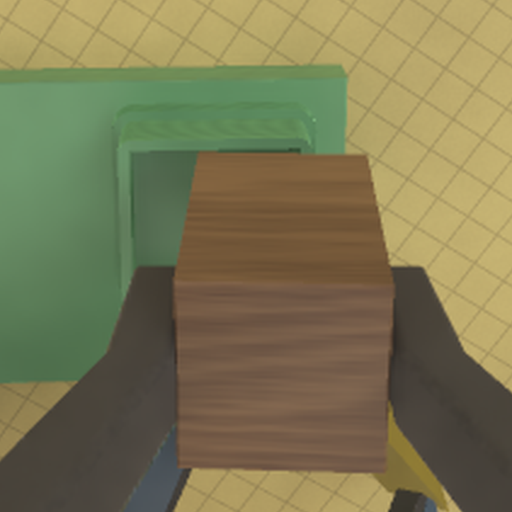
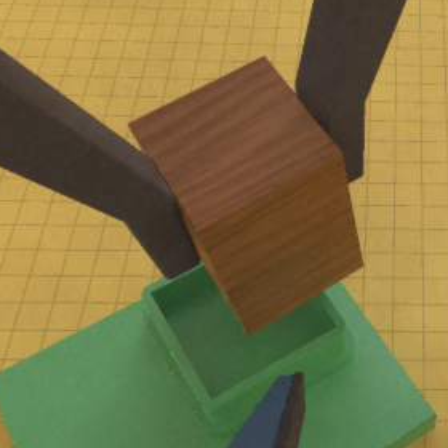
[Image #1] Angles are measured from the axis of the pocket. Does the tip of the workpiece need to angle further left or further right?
Further left
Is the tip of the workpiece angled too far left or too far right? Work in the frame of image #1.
Too far right
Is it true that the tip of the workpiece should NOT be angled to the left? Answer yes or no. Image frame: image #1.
no
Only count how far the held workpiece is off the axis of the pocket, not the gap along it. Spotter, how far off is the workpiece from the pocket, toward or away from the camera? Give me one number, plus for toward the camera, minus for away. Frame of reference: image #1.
+2.8 mm
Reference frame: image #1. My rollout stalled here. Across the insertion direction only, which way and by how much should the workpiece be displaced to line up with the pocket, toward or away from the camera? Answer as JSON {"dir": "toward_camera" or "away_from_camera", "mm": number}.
{"dir": "away_from_camera", "mm": 2.8}
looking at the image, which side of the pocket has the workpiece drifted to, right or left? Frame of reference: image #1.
right
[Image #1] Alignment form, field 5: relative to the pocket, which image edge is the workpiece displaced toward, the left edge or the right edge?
Right edge
